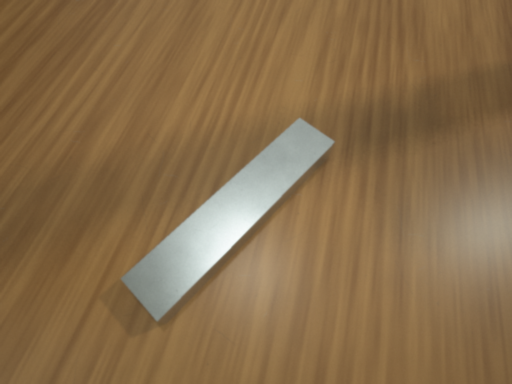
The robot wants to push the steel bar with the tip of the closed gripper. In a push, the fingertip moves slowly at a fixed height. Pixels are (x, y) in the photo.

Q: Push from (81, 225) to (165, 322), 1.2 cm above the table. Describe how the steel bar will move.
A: It slides, and turns counterclockwise by about 25° (seen from above).
